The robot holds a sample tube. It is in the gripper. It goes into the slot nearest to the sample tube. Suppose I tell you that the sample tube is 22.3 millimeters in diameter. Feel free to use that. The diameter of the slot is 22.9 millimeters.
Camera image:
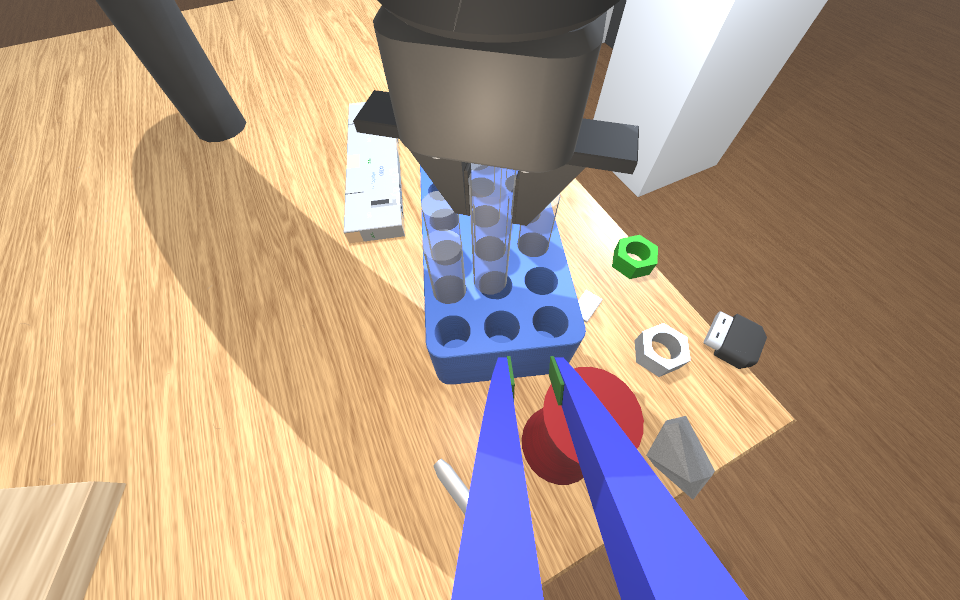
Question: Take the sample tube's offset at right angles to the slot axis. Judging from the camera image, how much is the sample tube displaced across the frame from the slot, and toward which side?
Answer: 3.7 mm toward the left
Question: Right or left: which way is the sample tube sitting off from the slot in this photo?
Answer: left
